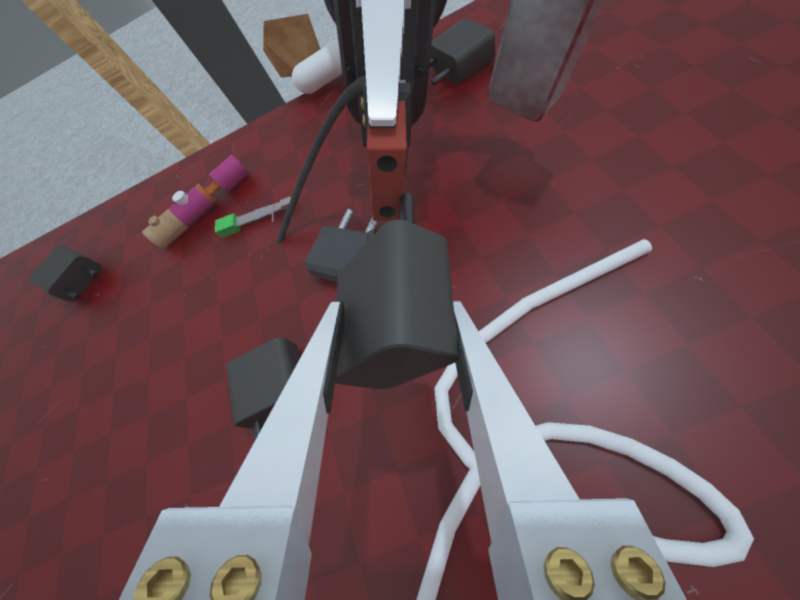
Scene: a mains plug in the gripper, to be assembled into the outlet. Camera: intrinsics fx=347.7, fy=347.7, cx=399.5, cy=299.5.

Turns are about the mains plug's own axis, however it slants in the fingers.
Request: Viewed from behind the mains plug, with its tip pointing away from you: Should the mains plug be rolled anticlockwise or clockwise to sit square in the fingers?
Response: anticlockwise

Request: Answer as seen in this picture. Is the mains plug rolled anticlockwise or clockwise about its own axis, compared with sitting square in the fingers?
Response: clockwise

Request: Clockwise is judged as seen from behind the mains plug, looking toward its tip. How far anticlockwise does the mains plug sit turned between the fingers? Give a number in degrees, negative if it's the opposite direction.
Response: -32

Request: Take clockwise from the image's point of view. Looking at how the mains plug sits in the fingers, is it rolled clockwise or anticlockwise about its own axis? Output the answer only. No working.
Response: clockwise
